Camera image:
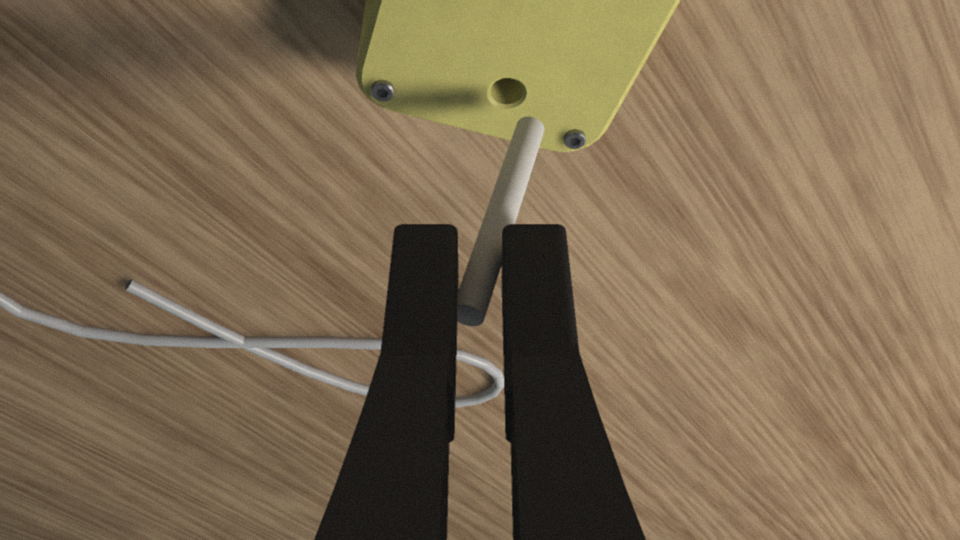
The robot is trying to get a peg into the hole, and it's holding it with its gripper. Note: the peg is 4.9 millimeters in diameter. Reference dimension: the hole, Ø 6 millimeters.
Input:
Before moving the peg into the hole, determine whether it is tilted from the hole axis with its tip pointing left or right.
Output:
right

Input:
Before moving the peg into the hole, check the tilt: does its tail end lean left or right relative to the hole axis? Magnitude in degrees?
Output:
14° left

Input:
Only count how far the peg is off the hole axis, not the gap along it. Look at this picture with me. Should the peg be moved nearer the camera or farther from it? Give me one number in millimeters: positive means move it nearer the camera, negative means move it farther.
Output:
+0.7 mm

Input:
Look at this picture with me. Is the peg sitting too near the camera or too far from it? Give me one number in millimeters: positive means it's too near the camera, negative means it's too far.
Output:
-0.7 mm

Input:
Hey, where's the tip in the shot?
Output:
(530, 127)

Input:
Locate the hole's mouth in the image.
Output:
(506, 93)

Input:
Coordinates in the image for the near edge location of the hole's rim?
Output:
(506, 79)

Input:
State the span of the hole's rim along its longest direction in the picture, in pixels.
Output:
33

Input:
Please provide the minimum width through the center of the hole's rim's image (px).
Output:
26

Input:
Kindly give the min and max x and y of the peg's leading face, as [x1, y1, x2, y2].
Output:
[516, 116, 544, 138]

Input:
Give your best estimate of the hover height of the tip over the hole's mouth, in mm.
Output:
8.8

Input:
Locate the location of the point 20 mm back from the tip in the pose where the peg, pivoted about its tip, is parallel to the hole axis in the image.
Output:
(534, 211)

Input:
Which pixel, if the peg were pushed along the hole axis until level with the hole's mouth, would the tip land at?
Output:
(528, 95)
